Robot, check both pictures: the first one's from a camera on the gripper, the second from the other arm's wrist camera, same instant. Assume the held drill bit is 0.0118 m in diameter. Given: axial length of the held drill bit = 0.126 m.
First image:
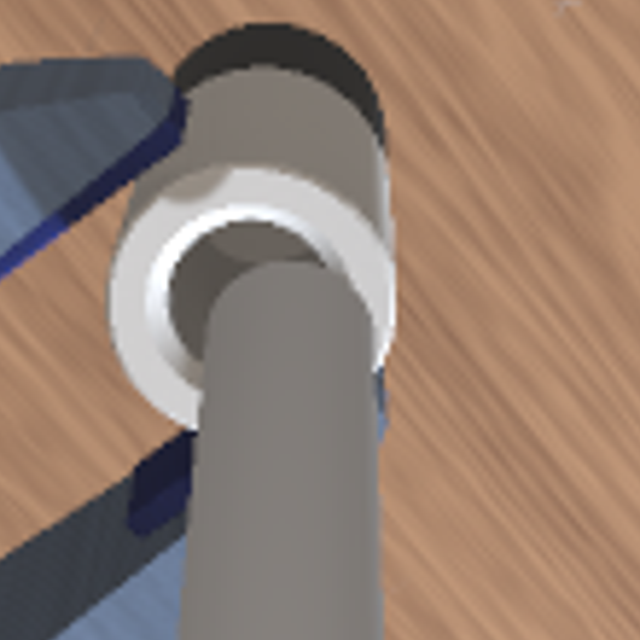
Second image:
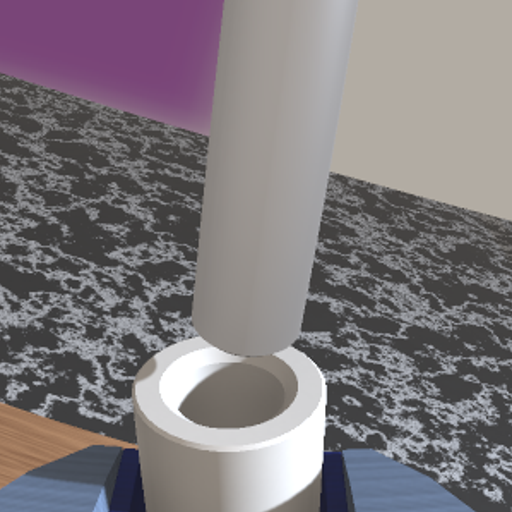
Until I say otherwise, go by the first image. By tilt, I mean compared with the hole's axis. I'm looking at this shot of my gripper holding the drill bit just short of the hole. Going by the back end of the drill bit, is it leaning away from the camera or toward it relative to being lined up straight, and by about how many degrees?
Away from the camera, 9°

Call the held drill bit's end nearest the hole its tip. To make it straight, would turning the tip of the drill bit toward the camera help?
No
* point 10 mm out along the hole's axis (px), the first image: (244, 349)
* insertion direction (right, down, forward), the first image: [-0.02, -0.32, 0.95]
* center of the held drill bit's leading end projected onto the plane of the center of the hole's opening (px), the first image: (292, 304)
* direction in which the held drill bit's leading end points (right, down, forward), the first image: [-0.02, -0.45, 0.89]
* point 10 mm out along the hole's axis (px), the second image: (226, 308)
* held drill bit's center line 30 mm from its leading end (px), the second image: (281, 68)
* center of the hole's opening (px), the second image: (228, 384)

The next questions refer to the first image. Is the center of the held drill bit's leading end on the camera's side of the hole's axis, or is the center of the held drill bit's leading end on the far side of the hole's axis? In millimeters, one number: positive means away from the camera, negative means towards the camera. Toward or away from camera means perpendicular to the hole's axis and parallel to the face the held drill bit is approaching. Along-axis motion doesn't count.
-0.4
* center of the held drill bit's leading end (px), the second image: (245, 328)
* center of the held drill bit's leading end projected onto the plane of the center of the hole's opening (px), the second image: (245, 371)
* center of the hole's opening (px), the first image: (249, 306)
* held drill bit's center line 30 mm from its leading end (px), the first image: (283, 552)

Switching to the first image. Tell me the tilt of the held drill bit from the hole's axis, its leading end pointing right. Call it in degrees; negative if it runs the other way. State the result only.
-1
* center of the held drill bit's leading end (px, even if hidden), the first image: (290, 329)
